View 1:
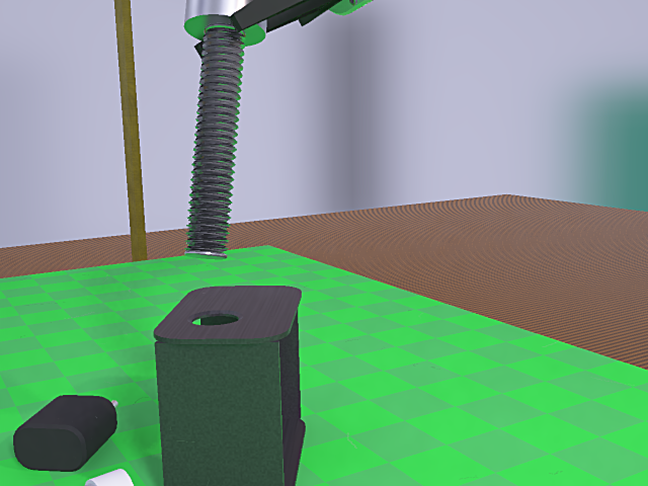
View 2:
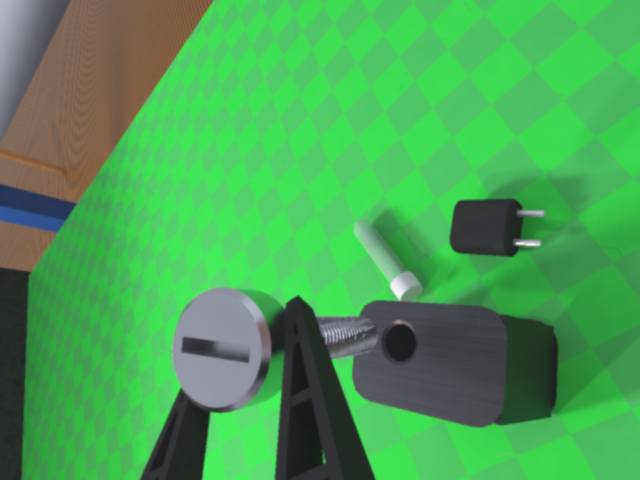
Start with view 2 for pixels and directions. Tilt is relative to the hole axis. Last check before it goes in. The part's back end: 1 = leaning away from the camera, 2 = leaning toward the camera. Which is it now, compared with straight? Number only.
2
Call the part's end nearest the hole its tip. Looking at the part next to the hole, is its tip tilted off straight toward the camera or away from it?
Its tip is tilted off away from the camera.
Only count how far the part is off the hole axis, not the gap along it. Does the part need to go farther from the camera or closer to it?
Closer to the camera, by 4.5 mm.
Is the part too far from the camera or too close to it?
Too far from the camera, by 4.5 mm.
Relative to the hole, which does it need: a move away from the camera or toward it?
toward
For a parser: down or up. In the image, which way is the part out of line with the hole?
up
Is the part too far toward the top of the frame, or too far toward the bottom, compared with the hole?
Too far toward the top
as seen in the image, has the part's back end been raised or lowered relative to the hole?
it's been lowered.
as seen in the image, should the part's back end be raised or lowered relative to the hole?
it should be raised.
